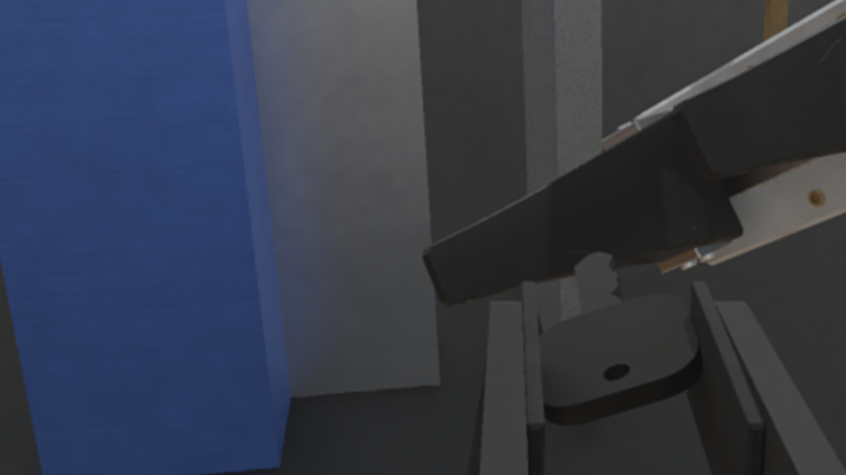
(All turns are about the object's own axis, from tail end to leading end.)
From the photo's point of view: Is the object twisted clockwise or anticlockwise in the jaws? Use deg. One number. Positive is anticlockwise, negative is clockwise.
19
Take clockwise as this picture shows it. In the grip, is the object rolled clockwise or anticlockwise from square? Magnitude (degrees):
19 deg anticlockwise
